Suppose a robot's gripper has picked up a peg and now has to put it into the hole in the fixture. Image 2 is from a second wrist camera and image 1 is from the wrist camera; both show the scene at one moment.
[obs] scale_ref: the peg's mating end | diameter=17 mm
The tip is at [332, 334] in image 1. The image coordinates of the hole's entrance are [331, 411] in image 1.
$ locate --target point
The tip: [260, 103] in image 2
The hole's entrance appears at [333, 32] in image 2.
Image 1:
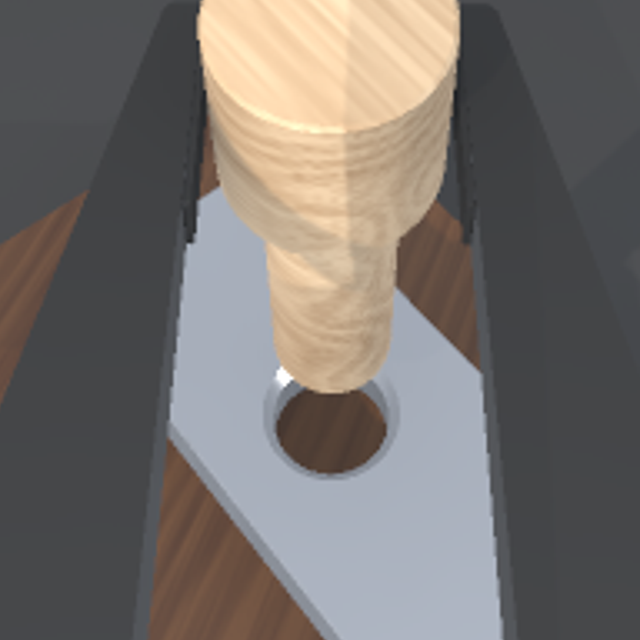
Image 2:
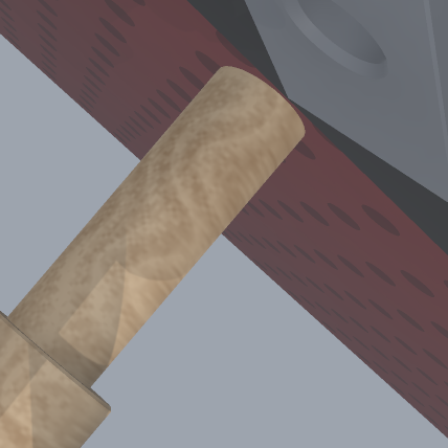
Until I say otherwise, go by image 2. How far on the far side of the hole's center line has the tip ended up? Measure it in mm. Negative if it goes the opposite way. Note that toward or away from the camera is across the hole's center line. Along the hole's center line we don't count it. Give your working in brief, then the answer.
Image 2: tip at [260, 103], hole at [333, 32]
Image 1: tip at [332, 334], hole at [331, 411]
Let g be the gap along the axis, d the offset away from image 2's camera, and s the offset to the right in image 2
s ≈ -0.9 mm
In image 2 it looks 14.6 mm out along the axis: 0.95 g + 0.31 d = 14.6
In image 1 it looks 10.4 mm out along the axis: 0.45 g + 0.87 d - 0.18 s = 10.4
Solving: g = 13.9 mm, d = 4.6 mm
Answer: 4.6
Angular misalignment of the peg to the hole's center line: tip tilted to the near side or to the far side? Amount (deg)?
far side, 7°
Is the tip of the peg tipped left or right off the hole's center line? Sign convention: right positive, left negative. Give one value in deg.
-2
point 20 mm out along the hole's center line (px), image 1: [332, 341]
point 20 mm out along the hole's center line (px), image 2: [241, 133]
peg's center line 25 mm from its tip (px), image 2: [157, 224]
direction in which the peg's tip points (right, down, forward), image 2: [0.65, -0.76, 0.01]
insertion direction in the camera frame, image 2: [0.66, -0.74, -0.11]
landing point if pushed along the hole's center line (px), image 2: [322, 35]
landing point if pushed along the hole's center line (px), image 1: [331, 382]
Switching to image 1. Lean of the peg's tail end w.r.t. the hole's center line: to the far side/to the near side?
near side
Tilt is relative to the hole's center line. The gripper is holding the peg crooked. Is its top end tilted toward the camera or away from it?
toward
